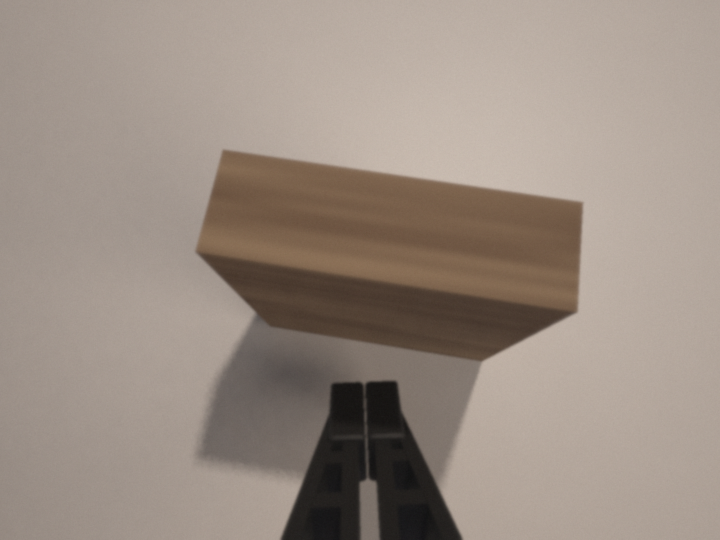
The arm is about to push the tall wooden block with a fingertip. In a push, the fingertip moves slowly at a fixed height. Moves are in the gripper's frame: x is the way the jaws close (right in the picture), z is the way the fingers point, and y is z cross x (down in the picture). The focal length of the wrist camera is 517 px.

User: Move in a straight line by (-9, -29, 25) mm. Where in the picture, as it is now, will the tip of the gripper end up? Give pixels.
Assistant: (322, 243)

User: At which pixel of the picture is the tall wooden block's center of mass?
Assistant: (384, 281)

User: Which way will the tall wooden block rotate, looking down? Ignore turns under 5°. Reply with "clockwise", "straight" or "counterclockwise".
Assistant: clockwise

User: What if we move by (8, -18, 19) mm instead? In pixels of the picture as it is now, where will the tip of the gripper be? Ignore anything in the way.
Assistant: (392, 291)

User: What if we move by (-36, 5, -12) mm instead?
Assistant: (192, 464)

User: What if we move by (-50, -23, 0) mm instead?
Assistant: (120, 320)
